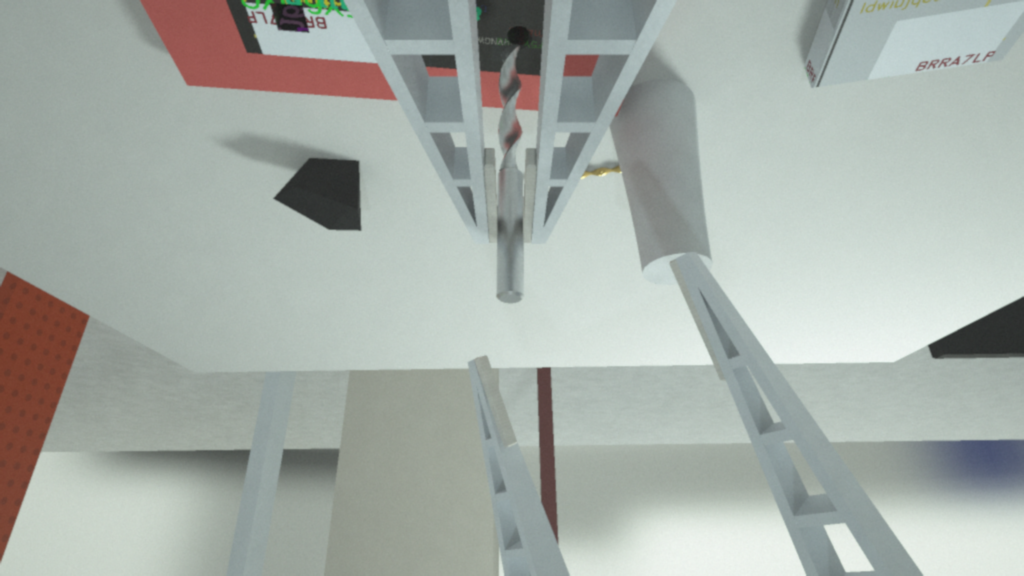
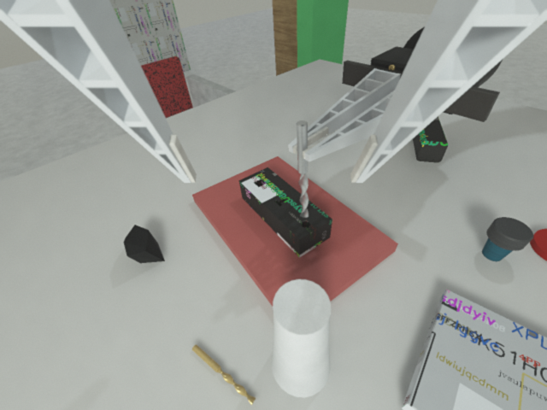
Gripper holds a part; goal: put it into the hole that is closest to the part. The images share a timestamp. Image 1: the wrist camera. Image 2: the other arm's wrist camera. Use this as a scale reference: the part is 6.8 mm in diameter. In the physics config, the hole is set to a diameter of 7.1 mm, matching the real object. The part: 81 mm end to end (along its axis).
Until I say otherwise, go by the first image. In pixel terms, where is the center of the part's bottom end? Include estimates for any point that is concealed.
(510, 50)

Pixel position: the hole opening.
(518, 37)

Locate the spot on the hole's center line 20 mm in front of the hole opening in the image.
(519, 85)

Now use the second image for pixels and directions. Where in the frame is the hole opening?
(305, 223)

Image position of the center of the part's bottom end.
(304, 215)

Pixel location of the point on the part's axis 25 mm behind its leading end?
(303, 192)

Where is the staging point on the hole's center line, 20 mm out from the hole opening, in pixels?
(306, 206)

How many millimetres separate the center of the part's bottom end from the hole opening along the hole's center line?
6.7 mm

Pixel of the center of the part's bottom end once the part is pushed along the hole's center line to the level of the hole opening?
(304, 221)

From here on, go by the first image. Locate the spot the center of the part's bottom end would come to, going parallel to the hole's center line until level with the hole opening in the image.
(510, 35)

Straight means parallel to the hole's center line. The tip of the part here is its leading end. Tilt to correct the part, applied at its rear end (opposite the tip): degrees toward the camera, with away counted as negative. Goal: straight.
2°

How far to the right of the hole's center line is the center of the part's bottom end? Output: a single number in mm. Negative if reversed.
-2.5

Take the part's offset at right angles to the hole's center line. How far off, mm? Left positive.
2.5 mm

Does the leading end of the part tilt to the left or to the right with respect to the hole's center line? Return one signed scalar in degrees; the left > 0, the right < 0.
-1

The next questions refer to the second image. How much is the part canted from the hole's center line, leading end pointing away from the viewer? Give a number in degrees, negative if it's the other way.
+1

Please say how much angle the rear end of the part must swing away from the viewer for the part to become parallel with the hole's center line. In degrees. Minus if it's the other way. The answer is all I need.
+1

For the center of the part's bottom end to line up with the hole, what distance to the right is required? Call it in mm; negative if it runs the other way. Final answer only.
+1.3

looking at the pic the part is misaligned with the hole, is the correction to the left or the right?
to the right

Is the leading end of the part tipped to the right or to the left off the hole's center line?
right

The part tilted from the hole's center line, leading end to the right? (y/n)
yes

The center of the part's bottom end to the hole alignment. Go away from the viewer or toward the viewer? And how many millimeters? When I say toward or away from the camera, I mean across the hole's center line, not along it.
2.3 mm toward

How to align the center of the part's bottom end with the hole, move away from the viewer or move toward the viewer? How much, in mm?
2.3 mm toward
